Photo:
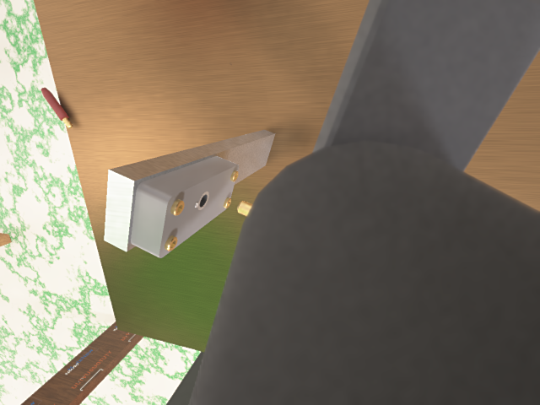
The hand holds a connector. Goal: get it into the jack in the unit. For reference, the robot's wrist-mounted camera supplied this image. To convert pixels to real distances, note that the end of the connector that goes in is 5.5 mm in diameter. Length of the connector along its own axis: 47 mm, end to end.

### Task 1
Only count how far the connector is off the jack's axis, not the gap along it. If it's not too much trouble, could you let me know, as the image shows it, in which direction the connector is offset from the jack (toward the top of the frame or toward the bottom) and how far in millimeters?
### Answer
Toward the top of the frame, 4 mm

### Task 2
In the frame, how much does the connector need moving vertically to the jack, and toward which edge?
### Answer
4 mm, toward the bottom edge

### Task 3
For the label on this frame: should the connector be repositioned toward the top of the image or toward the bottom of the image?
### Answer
Bottom

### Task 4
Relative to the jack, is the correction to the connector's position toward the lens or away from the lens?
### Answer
Away from the lens
